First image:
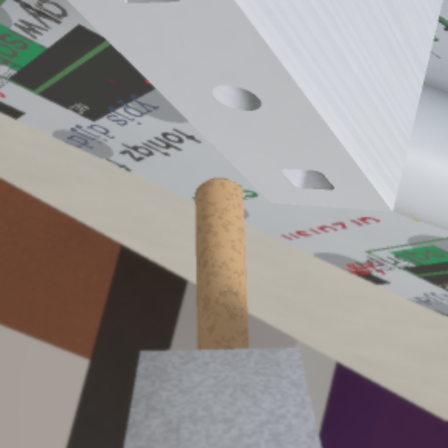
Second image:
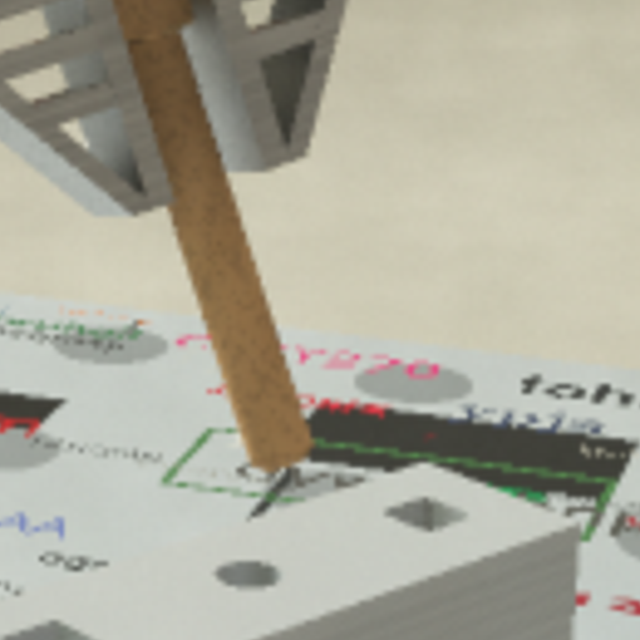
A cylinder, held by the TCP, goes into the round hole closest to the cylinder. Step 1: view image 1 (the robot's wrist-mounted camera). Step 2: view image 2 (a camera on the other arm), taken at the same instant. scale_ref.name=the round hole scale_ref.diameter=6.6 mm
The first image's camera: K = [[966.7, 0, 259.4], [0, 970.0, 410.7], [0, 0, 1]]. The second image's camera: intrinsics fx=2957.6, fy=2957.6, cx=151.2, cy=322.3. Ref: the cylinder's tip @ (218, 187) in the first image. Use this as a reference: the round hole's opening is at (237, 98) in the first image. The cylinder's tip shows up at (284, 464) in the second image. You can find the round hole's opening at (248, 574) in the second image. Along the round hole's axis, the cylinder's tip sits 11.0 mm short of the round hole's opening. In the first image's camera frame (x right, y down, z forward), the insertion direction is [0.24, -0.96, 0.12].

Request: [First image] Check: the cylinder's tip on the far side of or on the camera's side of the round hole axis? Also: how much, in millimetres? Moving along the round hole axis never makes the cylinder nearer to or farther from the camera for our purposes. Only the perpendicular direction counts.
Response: far side, 3.3 mm
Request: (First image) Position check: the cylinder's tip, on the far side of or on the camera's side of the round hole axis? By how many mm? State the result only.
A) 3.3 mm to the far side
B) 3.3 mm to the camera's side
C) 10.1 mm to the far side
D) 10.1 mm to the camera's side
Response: A
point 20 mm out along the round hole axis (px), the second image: (254, 377)
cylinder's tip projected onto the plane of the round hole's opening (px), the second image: (281, 570)
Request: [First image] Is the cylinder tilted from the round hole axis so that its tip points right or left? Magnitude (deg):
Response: left, 13 deg
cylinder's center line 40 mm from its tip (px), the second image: (155, 61)
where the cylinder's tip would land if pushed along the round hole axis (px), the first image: (239, 109)
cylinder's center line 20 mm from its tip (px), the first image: (222, 323)
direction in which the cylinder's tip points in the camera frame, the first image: [-0.04, -0.92, 0.38]
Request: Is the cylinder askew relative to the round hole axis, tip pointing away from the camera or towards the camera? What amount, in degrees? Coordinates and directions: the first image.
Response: away, 18 deg
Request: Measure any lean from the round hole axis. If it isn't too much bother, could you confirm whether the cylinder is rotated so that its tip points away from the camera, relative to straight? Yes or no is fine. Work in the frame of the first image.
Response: Yes
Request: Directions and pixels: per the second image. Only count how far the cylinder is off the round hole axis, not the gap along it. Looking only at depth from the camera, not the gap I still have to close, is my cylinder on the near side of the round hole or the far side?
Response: It's on the far side.
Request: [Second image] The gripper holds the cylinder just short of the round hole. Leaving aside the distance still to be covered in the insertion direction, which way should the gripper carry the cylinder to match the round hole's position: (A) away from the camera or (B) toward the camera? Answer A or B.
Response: B
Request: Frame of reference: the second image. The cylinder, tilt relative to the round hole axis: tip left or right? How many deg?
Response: right, 19 deg
